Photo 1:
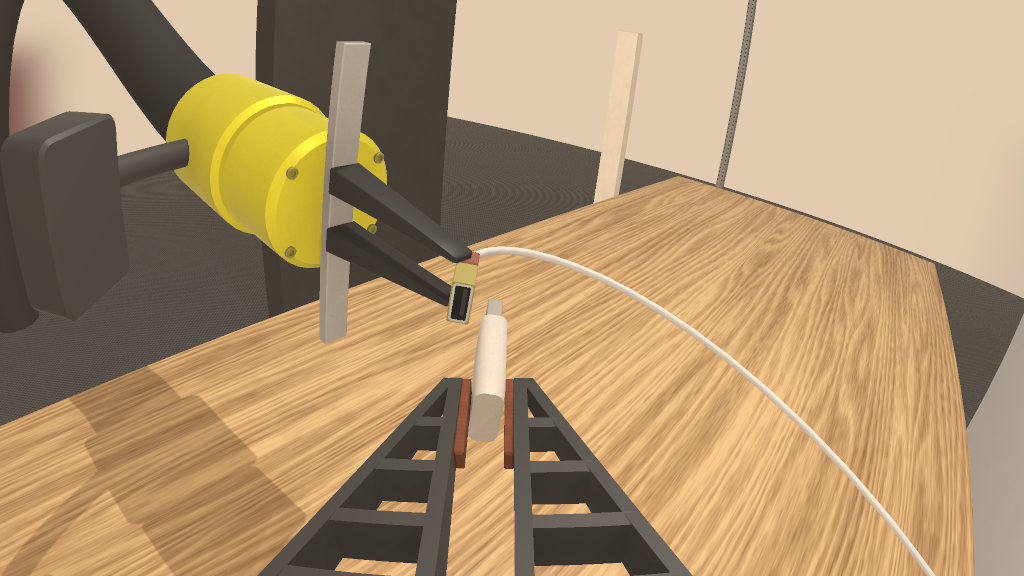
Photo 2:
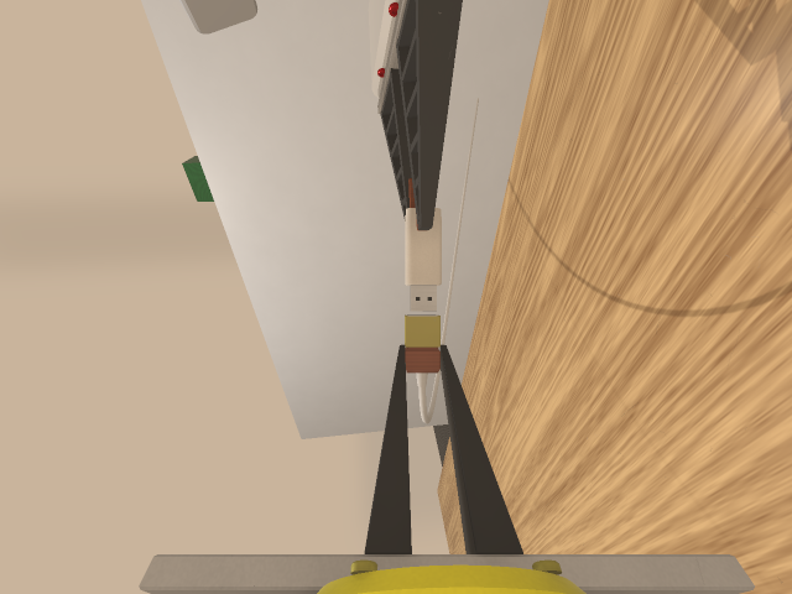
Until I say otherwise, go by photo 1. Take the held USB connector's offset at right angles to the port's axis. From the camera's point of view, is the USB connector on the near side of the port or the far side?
The far side.
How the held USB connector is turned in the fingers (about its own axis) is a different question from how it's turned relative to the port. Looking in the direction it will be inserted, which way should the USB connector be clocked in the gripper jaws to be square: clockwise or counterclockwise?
Counterclockwise
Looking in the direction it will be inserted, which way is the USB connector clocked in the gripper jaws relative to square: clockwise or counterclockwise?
Clockwise
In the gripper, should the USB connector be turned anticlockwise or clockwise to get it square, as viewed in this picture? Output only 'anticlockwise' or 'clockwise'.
anticlockwise
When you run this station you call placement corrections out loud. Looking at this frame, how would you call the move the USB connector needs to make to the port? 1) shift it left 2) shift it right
1
